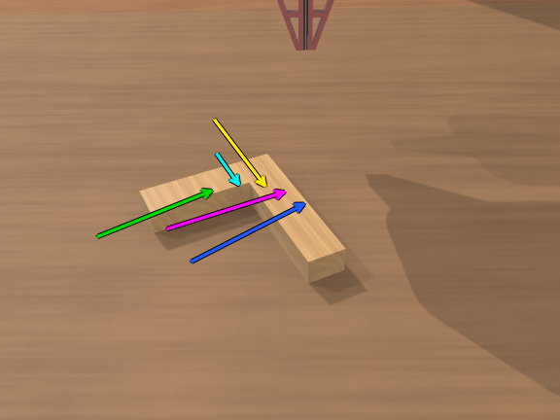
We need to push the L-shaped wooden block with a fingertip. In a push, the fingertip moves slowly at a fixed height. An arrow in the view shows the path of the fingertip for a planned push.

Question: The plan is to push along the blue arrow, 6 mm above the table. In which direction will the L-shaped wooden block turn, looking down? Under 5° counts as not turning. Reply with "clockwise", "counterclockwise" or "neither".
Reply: counterclockwise
